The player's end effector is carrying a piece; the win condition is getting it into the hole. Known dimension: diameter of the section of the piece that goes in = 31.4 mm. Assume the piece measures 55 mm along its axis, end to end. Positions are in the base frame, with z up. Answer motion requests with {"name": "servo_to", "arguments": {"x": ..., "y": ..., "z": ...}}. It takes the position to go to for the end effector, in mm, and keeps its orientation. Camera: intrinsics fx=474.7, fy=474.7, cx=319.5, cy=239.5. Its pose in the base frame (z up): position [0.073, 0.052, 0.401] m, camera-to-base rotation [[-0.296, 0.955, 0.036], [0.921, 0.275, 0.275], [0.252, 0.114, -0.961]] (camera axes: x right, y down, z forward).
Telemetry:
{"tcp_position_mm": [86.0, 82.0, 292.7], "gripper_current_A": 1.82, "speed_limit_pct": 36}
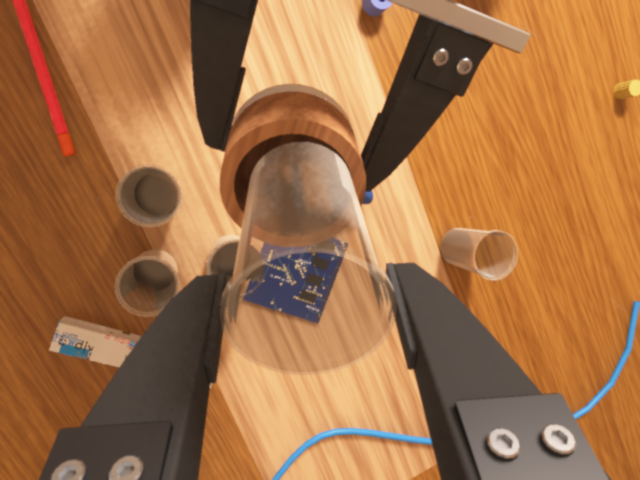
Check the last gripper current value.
1.82 A
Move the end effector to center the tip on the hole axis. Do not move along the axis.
{"name": "servo_to", "arguments": {"x": 86.9, "y": 80.0, "z": 292.2}}
